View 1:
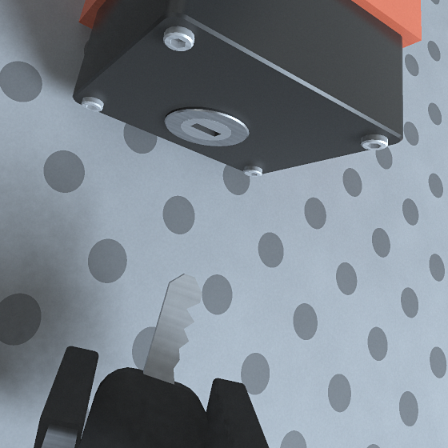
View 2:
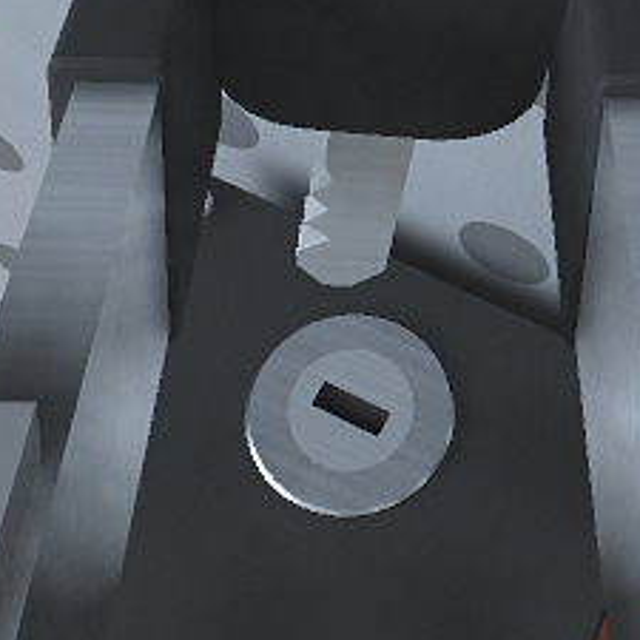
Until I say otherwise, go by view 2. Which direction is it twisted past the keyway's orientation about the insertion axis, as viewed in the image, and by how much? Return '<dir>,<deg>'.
counterclockwise,25

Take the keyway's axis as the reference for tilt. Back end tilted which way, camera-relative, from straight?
Away from the camera.

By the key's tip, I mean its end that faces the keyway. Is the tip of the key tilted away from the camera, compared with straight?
No

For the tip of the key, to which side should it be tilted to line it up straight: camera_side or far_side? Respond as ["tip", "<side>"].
["tip", "far_side"]

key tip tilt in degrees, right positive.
-6

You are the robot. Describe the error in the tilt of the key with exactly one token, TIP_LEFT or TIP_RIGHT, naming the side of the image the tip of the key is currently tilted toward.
TIP_LEFT

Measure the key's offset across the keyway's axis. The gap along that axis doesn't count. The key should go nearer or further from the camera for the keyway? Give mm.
Further, 3 mm.

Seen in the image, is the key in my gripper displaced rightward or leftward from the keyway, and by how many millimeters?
Leftward, 2 mm
